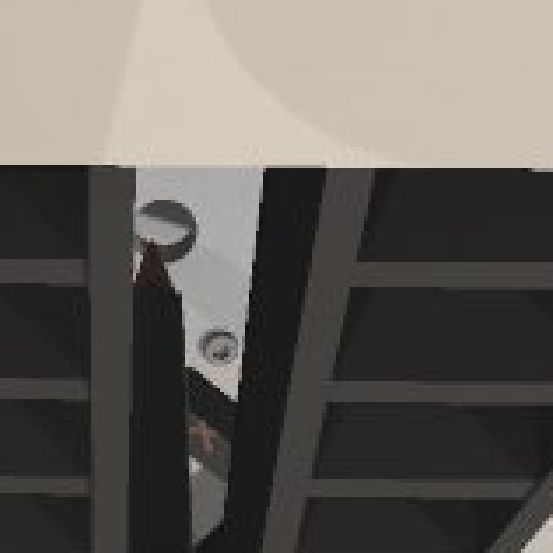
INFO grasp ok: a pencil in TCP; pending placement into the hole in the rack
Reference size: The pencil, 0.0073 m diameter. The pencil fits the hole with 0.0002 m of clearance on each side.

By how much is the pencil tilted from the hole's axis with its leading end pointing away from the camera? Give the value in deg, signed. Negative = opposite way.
0
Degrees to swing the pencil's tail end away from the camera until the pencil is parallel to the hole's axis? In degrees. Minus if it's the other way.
0
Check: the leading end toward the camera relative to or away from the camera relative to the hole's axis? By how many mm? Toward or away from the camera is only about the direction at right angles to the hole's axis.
1 mm away
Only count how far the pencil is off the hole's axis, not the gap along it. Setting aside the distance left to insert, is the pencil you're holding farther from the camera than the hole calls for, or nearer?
Farther
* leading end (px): (152, 243)
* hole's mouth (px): (163, 232)
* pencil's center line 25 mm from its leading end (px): (154, 345)
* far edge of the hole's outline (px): (164, 264)
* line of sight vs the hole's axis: 24°
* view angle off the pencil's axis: 24°
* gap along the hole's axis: 1 mm
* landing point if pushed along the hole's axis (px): (152, 237)
